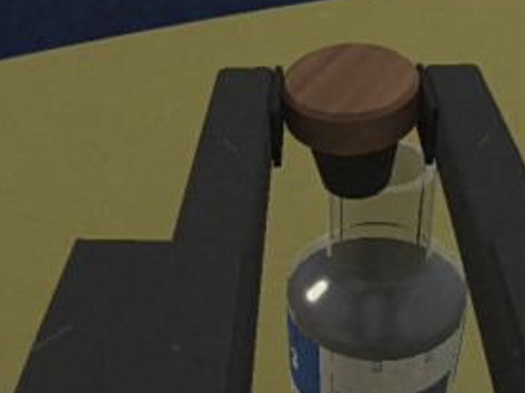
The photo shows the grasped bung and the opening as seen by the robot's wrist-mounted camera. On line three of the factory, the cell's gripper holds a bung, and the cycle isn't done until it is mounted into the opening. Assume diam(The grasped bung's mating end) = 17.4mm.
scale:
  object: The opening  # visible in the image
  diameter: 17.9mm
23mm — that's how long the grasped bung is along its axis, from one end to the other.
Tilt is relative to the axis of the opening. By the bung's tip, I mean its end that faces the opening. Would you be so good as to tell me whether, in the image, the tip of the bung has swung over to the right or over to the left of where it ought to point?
It has swung 3° over to the right.

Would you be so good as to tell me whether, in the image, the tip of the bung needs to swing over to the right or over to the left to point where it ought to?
It needs to swing 3° over to the left.

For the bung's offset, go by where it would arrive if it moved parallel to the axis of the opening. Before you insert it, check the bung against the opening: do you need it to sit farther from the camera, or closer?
Farther

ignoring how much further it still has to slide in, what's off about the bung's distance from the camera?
it's too close

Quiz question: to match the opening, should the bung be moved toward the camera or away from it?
Away from it

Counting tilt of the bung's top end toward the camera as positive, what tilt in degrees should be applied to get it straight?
-8°

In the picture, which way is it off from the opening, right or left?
left

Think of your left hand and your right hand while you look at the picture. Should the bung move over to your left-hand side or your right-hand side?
It should move over to the right-hand side.
